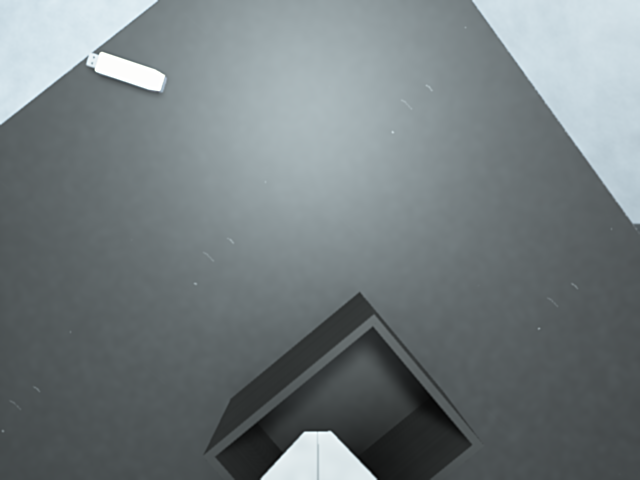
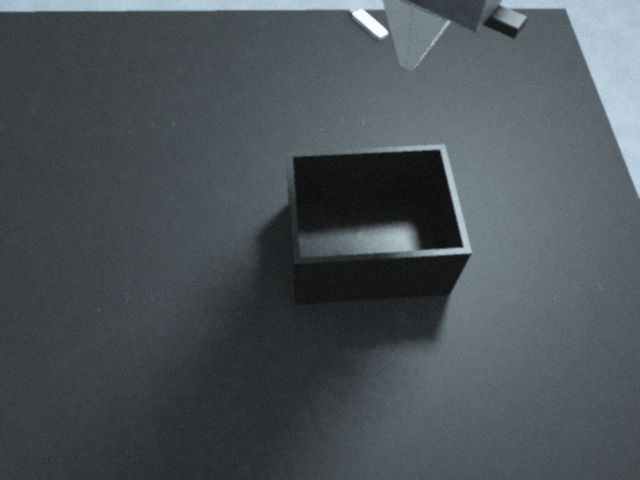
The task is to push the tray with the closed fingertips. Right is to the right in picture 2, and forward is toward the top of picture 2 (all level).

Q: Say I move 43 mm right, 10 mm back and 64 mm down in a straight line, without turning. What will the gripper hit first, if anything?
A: Nothing
